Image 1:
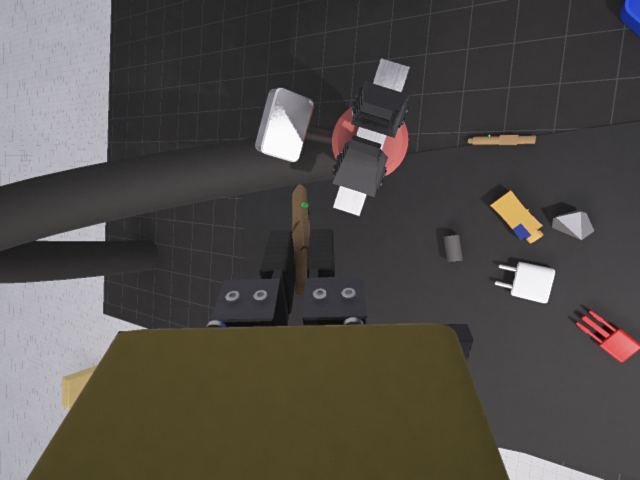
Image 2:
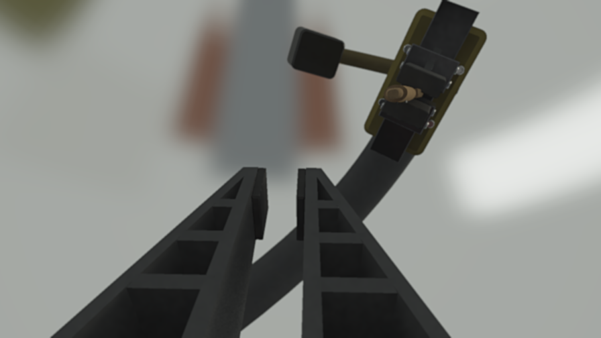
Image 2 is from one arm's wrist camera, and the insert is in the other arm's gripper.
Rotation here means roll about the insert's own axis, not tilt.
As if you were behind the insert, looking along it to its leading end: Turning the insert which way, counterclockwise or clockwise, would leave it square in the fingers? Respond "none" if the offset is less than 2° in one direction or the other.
Counterclockwise

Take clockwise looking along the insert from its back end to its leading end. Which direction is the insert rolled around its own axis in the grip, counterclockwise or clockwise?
Clockwise

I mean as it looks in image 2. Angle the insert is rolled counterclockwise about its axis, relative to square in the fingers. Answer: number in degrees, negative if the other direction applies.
31

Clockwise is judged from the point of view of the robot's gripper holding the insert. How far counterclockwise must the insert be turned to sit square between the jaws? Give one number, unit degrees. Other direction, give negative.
31
